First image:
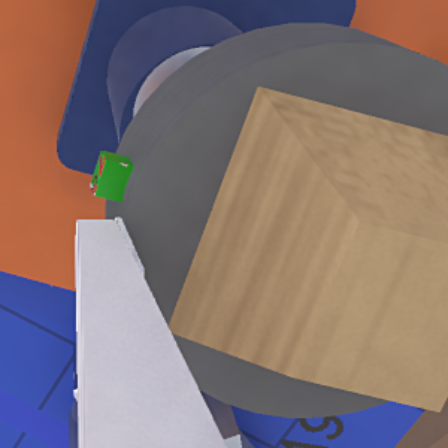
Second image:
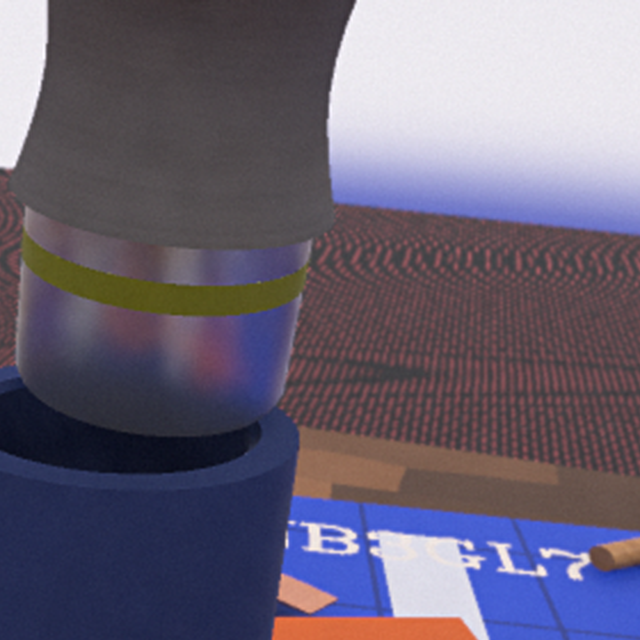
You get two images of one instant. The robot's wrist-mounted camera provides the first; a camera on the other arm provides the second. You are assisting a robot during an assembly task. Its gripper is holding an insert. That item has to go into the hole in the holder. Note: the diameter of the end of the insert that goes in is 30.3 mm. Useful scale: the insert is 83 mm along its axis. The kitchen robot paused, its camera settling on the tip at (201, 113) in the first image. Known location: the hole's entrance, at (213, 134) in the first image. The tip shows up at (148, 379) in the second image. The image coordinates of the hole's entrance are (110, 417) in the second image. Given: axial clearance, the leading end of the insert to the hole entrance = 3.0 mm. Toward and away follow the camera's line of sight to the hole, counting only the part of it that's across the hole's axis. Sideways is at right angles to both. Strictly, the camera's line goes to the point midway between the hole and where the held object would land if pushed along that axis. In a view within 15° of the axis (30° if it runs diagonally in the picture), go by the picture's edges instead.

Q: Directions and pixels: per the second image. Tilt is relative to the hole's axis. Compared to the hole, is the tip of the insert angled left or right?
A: Left.
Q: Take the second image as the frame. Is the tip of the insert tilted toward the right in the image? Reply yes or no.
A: no
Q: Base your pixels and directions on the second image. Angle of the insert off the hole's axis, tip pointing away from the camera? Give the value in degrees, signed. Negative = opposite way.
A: +6
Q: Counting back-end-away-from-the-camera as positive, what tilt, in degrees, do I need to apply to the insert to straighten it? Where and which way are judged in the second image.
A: 6 degrees
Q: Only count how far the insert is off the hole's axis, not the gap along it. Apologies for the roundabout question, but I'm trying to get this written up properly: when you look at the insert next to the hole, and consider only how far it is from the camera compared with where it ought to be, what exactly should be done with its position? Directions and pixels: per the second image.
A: Move it closer to the camera
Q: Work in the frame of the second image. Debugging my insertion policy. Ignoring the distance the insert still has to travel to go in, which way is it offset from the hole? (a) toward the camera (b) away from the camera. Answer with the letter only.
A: b
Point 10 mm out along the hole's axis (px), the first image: (222, 149)
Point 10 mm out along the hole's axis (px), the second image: (116, 328)
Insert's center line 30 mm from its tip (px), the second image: (183, 104)
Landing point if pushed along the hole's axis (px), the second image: (145, 404)
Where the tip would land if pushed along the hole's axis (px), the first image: (198, 109)
